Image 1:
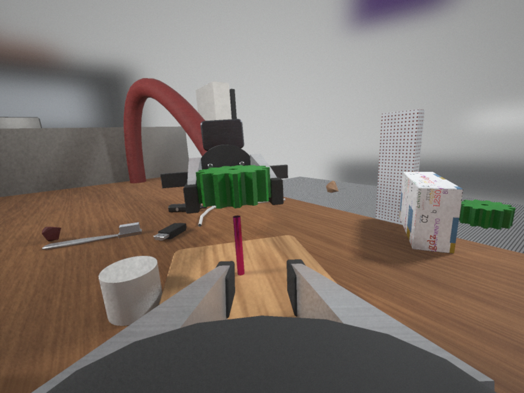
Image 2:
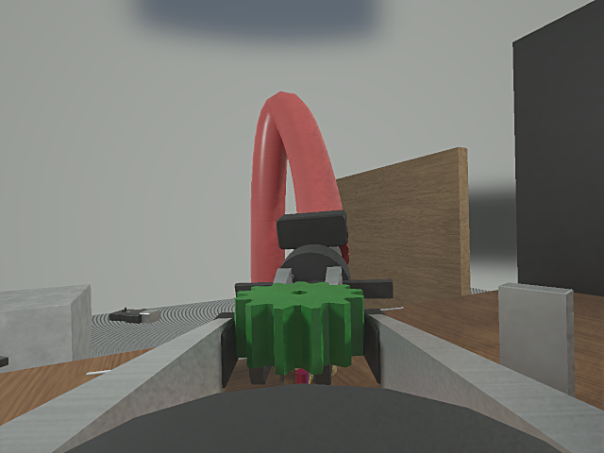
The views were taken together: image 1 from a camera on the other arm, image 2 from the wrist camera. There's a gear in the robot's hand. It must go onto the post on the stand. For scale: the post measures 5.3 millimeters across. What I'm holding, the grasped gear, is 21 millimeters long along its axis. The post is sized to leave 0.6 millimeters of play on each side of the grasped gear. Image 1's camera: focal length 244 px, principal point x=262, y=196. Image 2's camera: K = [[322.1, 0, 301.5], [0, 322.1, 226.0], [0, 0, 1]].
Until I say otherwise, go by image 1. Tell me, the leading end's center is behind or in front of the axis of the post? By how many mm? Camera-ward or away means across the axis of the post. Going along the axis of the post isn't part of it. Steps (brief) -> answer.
Image 1: leading end at x=235, y=198, post at x=236, y=216
Image 2: leading end at x=300, y=346, post at x=302, y=371
Let g be the gap along the axis, d the offset away from image 1's camera, and s the offset to the right in image 1
s ≈ 0.1 mm
In image 1 it looks 12.3 mm out along the axis: 0.95 g + 0.3 d = 12.3
In image 2 it looks 9.0 mm out along the axis: 0.91 g - 0.41 d + 0.03 s = 9.0
Solving: g = 11.7 mm, d = 4.0 mm
Answer: behind, 4.0 mm
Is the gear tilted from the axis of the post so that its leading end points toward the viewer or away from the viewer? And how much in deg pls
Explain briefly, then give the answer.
If it were straight, the gear would be seen about 77° from end-on
It's seen about 77° from end-on
Its top leans 77 - 77 = 0°
Answer: 0°
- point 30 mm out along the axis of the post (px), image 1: x=233, y=173
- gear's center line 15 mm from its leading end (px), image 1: x=233, y=177
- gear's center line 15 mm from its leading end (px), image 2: x=299, y=307
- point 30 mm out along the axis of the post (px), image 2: x=300, y=296
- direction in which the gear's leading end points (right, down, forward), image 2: [0.02, 1.00, 0.00]
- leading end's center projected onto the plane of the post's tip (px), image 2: x=301, y=376
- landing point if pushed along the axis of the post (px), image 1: x=236, y=214
